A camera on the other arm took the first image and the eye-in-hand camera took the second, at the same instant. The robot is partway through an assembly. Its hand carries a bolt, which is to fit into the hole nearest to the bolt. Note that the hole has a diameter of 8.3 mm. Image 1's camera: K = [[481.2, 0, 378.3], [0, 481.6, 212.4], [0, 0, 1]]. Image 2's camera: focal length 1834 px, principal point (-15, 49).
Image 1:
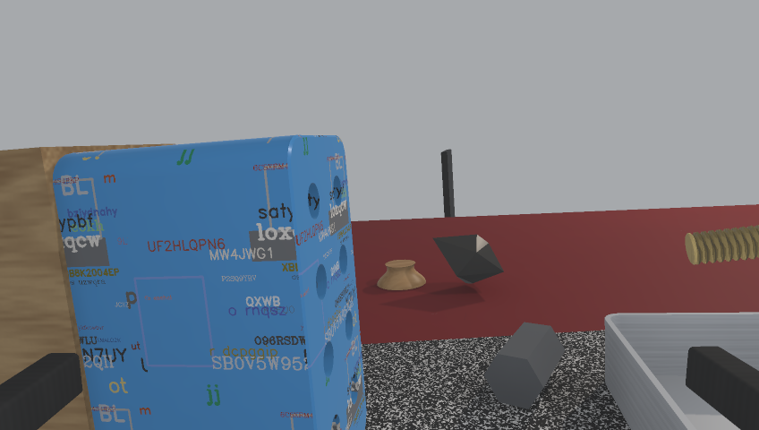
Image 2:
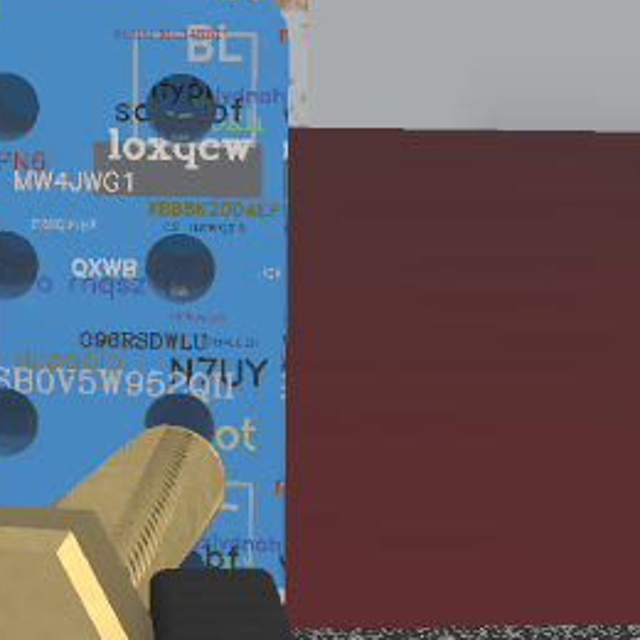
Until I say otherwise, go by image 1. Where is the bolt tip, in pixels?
(689, 248)
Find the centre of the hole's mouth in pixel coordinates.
(343, 259)
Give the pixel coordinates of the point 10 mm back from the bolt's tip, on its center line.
(738, 243)
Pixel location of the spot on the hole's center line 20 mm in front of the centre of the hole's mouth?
(416, 257)
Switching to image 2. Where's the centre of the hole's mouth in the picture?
(179, 268)
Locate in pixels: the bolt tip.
(172, 479)
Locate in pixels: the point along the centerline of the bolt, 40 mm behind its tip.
(50, 606)
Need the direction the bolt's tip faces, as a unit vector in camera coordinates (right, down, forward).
[0.25, 0.07, 0.97]
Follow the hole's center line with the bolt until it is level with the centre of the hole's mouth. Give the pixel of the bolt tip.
(179, 268)
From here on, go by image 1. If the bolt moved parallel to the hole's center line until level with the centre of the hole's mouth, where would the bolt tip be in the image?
(343, 259)
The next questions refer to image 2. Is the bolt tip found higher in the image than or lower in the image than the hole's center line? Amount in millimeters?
Higher, 0.1 mm
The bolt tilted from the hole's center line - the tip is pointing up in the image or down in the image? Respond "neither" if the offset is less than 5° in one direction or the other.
Down
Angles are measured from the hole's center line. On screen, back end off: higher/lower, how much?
Higher, 7°
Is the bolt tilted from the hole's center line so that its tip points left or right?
Right
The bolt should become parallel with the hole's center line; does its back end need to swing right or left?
Right
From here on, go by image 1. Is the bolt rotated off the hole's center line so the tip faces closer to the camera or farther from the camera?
Farther
